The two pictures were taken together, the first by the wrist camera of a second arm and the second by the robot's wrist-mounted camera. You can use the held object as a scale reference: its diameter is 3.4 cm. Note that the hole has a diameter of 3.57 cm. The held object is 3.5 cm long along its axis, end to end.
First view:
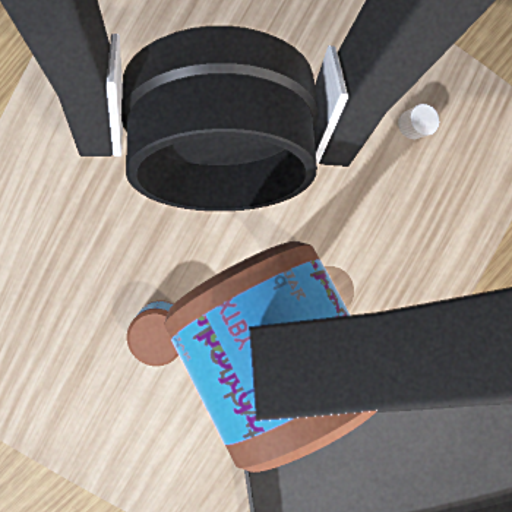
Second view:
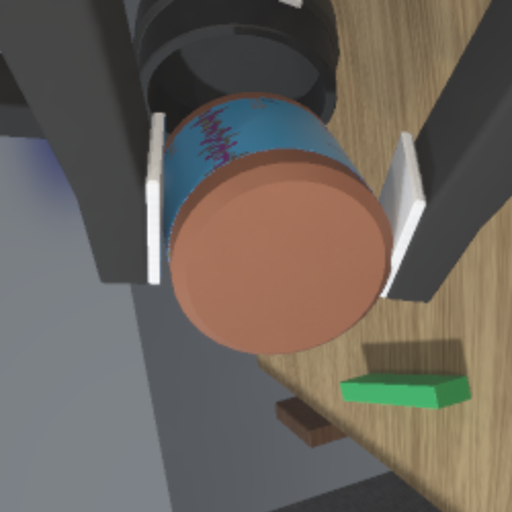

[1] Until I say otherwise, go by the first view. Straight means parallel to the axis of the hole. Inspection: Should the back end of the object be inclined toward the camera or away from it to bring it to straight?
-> The back end should be inclined 5° toward the camera.
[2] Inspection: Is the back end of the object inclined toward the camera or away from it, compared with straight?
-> The back end is inclined 5° away from the camera.
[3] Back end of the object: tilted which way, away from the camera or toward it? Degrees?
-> Away from the camera, 5°
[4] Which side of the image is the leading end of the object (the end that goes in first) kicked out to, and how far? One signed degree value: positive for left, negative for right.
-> 27°
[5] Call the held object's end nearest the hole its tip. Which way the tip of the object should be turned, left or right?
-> It should be turned to the right.
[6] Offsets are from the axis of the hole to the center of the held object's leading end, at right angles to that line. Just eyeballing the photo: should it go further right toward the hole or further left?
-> It should go further left.
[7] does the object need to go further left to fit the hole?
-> yes
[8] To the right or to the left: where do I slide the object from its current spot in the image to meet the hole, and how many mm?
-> To the left, 2.2 mm
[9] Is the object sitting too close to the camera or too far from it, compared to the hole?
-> Too far
